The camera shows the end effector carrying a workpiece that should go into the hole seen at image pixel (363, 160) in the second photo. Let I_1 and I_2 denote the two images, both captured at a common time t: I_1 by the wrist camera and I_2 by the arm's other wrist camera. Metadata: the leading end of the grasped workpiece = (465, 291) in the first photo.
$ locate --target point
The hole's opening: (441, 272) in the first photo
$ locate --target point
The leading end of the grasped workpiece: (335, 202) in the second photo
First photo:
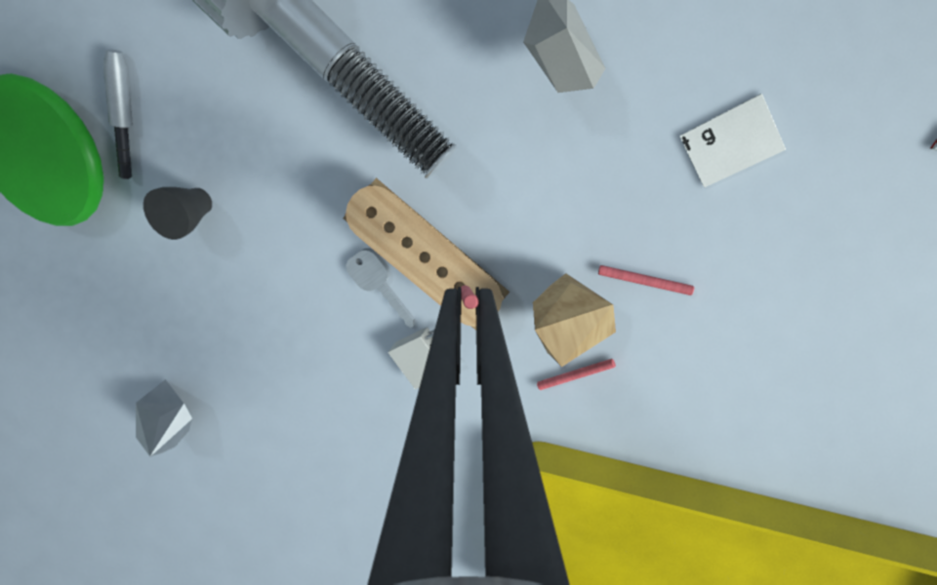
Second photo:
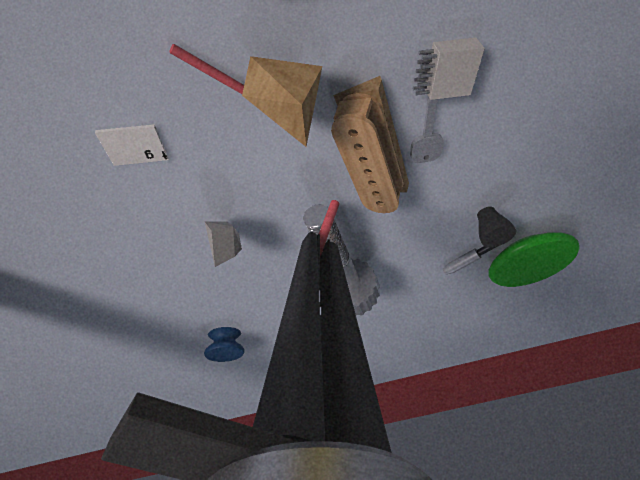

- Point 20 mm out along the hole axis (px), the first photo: (440, 275)
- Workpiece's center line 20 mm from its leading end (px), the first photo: (467, 295)
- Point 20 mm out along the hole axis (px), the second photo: (355, 186)
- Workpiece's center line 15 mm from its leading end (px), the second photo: (326, 225)
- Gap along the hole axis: 39.0 mm
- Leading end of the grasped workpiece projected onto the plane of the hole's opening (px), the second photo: (353, 147)
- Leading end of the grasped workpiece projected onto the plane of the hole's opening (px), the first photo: (464, 282)
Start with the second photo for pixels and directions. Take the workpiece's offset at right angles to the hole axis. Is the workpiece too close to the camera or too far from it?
Too close
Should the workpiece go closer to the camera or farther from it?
Farther
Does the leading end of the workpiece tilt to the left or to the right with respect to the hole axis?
Right
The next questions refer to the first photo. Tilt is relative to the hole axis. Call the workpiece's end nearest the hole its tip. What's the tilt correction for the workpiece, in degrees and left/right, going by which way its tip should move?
2° right
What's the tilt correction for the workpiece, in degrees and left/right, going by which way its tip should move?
2° right
